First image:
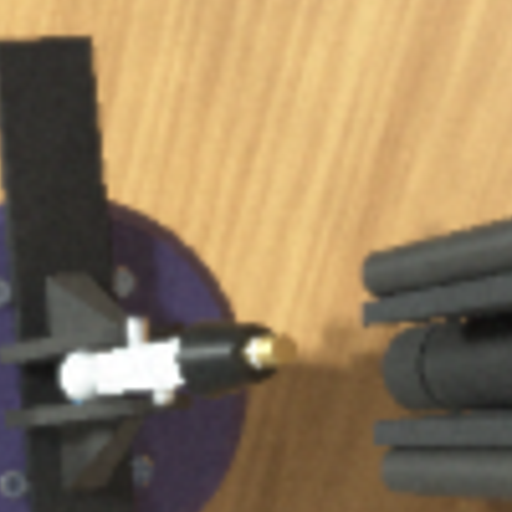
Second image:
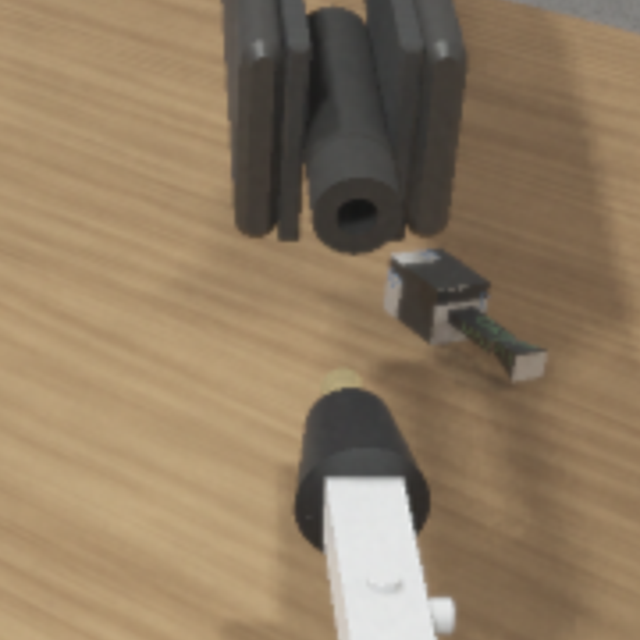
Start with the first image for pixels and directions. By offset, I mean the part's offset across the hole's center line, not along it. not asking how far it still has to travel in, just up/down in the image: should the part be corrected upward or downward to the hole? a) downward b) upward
a
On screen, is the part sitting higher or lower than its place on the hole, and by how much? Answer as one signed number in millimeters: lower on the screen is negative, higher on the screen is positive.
+3.9 mm
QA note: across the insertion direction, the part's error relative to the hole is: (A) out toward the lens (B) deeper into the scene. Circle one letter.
A
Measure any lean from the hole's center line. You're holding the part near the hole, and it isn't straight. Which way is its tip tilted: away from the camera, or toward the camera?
away
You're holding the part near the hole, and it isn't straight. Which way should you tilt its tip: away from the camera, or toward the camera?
toward
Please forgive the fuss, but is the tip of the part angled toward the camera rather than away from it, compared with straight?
No
